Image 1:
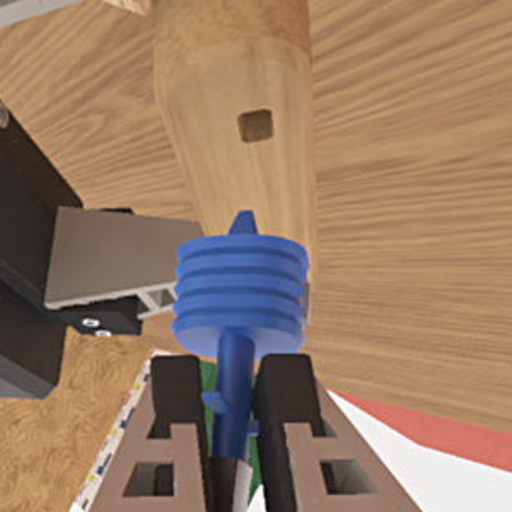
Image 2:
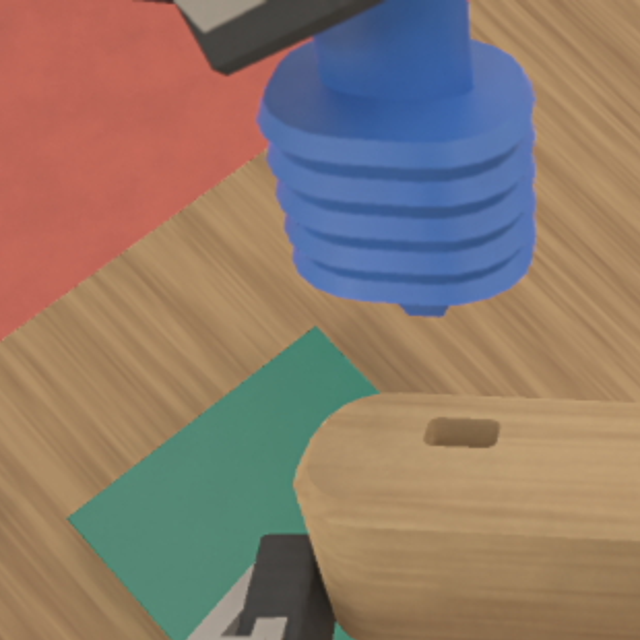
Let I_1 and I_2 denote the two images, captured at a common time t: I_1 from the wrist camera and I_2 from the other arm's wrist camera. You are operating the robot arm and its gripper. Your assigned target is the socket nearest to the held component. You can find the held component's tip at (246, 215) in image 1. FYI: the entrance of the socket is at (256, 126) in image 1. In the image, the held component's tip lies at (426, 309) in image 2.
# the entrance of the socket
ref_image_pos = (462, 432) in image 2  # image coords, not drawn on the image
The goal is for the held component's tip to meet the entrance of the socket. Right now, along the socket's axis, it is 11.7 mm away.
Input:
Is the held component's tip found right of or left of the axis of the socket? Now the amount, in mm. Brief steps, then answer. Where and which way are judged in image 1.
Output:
Tip at (246, 215), socket at (256, 126)
Gap along the axis ≈ 11.7 mm
Pushed straight in, it lands at (242, 123)
Its miss has a component of 13.1 px left
Scale that way ≈ 8.6 px/mm
Offset = 13.1 / 8.6 = 1.5 mm
Final answer: left, 1.5 mm
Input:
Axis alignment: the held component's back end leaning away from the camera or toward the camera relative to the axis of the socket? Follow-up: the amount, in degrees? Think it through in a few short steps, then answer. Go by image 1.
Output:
If it were straight, the held component would be seen about 62° from end-on
It's seen about 66° from end-on
Its back end leans 66 - 62 = 4° away from the camera, so its tip points toward the camera
Final answer: away, 4°
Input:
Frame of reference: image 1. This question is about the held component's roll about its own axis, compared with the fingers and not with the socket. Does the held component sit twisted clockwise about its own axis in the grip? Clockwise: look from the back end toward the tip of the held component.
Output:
no
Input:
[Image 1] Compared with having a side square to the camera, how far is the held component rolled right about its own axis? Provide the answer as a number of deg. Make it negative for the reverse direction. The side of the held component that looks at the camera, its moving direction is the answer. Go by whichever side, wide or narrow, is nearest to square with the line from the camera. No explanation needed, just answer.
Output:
-10
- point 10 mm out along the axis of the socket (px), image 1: (259, 204)
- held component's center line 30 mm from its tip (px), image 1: (227, 472)
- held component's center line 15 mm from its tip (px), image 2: (397, 87)
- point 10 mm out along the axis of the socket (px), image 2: (447, 321)
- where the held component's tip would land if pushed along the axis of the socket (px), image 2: (446, 442)
